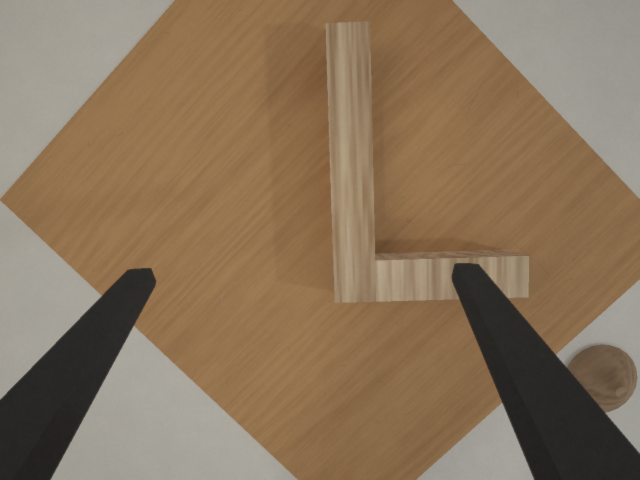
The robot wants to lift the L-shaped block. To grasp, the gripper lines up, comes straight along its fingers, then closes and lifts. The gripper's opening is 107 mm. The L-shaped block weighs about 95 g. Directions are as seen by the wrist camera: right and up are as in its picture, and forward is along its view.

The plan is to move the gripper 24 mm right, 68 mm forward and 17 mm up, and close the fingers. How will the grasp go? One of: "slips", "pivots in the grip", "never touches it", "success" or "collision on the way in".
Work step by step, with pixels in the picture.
Open fingertips: (254, 231) and (449, 228)
Their height above the table: 32 mm
Way in: clear.
Between the pads: nothing. They close 2 mm short of it.
Answer: never touches it
